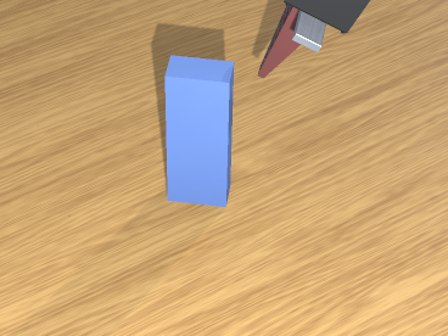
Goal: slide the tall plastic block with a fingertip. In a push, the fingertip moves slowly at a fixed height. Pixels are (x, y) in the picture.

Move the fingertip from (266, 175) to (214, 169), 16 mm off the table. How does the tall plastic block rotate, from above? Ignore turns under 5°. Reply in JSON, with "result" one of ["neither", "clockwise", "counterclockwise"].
{"result": "counterclockwise"}
